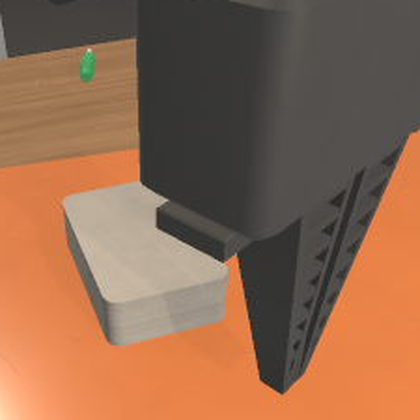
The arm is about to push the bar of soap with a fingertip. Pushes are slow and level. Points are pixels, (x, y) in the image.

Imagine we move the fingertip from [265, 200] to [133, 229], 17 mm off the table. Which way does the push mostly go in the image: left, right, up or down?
left

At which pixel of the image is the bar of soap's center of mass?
[139, 254]

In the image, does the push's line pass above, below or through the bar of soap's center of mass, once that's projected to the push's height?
Above it

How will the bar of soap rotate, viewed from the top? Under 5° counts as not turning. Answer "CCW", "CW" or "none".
CCW
